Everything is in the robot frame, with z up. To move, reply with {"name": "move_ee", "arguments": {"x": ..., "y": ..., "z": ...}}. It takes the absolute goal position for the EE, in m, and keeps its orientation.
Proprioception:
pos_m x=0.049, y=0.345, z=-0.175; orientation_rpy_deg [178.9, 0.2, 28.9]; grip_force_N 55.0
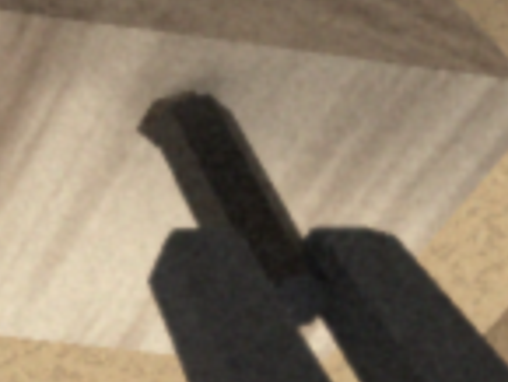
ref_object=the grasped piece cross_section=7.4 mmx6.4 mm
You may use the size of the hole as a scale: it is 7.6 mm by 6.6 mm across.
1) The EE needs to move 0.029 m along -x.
{"name": "move_ee", "arguments": {"x": 0.020, "y": 0.345, "z": -0.175}}
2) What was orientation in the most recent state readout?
[178.9, 0.2, 28.9]
